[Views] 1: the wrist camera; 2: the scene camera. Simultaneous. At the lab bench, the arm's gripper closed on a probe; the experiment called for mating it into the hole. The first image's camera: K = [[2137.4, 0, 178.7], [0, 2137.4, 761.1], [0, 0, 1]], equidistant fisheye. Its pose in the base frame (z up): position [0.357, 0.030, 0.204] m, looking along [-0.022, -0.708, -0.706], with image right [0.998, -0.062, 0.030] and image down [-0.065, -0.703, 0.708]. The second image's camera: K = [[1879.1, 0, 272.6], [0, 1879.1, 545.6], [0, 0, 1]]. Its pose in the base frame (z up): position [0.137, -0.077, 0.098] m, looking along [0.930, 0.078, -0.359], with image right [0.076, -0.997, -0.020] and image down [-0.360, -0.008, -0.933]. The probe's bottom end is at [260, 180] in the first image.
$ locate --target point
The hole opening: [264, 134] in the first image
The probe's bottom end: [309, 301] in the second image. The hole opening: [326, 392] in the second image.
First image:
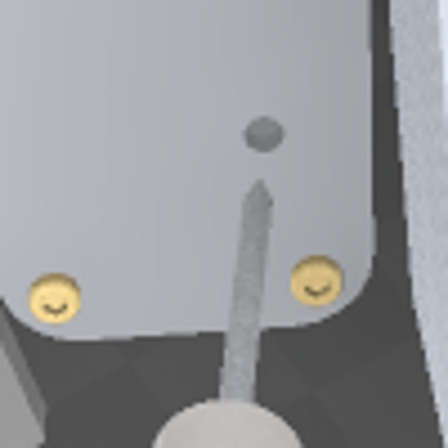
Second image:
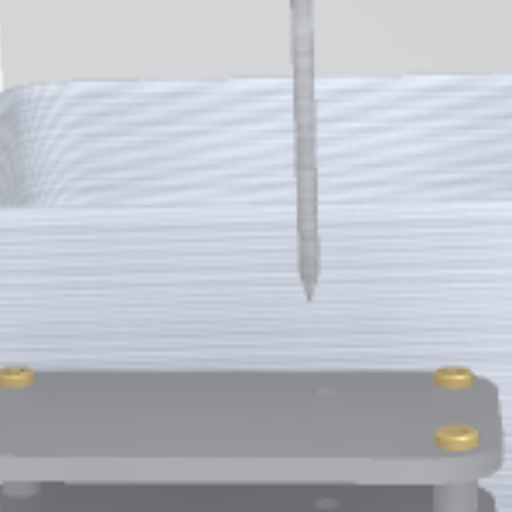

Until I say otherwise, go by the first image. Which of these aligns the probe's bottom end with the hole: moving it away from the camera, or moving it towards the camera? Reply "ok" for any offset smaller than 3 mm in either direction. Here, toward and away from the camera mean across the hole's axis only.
ok

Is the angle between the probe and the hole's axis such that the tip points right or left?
right

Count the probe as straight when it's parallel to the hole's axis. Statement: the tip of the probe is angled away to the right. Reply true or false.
true
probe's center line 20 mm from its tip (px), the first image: [246, 304]
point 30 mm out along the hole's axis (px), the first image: [287, 311]
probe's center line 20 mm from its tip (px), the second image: [305, 142]
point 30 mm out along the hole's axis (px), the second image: [324, 152]
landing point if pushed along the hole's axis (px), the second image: [311, 394]
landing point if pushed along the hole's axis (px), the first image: [252, 116]

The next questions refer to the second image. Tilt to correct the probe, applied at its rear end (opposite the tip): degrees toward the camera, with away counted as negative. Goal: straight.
-7°

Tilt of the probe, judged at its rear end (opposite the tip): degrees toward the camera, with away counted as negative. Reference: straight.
7°
